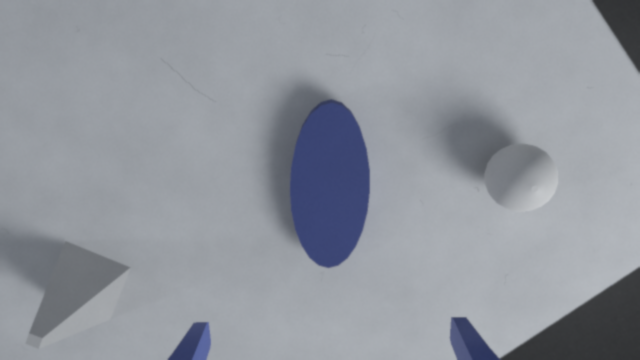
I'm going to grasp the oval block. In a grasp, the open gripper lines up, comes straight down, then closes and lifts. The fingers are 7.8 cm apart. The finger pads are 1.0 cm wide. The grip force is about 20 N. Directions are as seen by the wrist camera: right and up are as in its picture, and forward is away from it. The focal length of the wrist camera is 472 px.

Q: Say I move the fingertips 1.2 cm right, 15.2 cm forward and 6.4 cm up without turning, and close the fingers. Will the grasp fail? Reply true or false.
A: false

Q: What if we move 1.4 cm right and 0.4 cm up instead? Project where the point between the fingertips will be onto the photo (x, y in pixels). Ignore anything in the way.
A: (373, 316)

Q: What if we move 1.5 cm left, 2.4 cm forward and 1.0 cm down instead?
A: (289, 334)

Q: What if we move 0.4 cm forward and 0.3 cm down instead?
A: (329, 335)

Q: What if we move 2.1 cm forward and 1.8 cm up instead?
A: (328, 264)

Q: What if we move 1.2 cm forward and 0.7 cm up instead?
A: (329, 300)
